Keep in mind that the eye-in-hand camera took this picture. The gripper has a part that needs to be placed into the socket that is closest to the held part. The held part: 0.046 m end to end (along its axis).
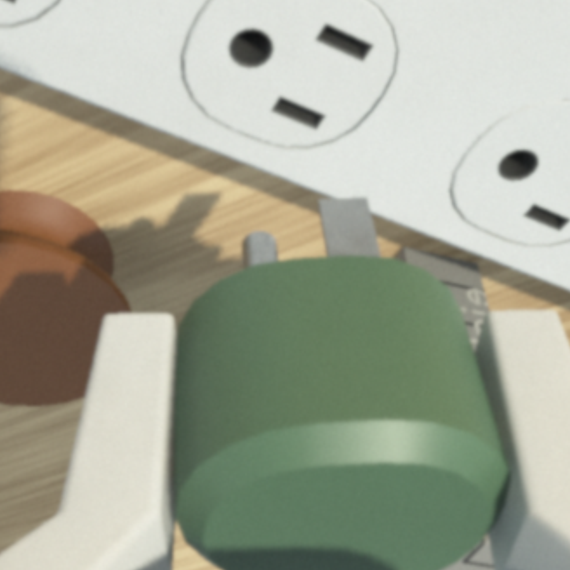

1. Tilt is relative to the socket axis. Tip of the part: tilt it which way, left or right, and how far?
3° to the right
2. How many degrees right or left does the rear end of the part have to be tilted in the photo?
3° left.
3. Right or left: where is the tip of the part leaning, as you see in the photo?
left
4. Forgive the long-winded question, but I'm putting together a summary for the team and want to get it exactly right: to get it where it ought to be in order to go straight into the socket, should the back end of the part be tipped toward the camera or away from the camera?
Away
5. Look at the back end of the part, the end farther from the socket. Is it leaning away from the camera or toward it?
Toward it
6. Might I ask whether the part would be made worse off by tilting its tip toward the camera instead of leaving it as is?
No
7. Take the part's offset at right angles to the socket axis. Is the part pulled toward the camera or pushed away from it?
pushed
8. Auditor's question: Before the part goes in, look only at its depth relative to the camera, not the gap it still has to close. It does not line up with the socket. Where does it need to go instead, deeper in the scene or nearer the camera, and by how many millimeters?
Nearer the camera, 14.4 mm
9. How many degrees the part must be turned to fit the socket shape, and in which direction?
28° clockwise
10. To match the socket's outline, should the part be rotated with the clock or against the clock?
with
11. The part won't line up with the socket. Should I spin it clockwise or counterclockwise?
Spin it 28° clockwise.
